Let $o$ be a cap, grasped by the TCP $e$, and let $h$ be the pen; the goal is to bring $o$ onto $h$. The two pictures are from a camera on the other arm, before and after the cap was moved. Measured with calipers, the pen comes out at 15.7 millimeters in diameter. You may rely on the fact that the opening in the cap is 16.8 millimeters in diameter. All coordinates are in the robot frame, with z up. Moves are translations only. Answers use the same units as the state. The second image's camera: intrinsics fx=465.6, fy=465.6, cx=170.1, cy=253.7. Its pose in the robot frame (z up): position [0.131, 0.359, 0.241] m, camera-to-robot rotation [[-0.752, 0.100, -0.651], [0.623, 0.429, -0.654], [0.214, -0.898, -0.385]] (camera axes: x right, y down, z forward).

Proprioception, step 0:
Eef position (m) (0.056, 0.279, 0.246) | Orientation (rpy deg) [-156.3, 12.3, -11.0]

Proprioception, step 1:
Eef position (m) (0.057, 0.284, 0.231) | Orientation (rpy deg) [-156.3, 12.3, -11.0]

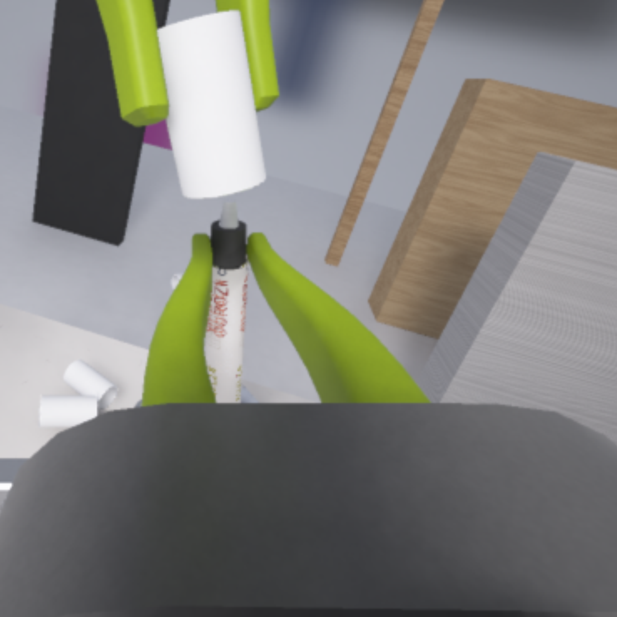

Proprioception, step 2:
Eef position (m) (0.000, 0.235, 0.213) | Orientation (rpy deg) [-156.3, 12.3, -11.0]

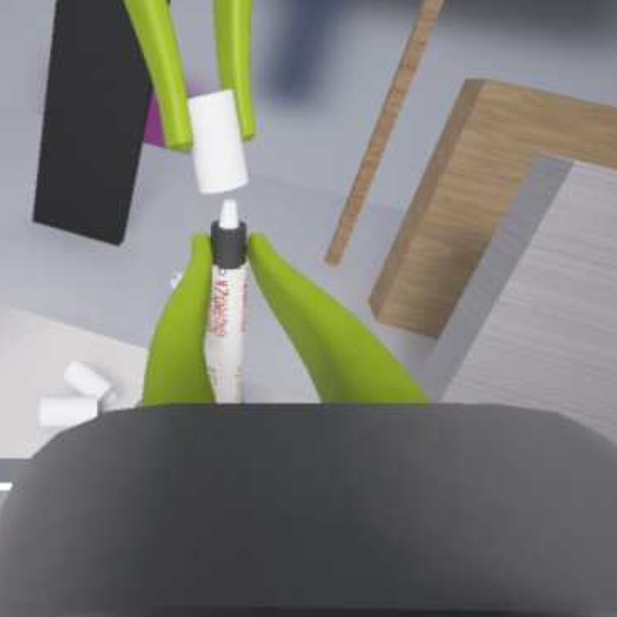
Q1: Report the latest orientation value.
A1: [-156.3, 12.3, -11.0]
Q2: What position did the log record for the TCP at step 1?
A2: (0.057, 0.284, 0.231)
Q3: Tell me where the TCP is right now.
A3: (0.000, 0.235, 0.213)
